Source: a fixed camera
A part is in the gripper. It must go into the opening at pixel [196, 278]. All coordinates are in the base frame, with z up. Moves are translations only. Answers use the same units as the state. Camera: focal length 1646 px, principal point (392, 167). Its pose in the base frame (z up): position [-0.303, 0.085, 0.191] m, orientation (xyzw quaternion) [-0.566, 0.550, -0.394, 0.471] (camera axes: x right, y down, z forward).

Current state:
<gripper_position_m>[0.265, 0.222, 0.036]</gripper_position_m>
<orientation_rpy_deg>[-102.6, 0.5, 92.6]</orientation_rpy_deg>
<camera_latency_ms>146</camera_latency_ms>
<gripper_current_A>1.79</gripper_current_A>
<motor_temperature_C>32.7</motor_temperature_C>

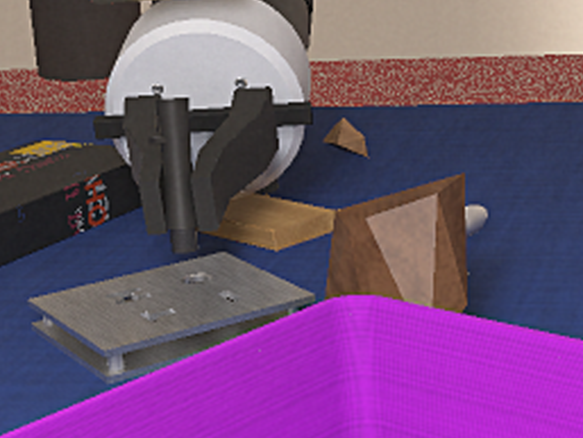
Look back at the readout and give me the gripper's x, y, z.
[0.265, 0.222, 0.036]
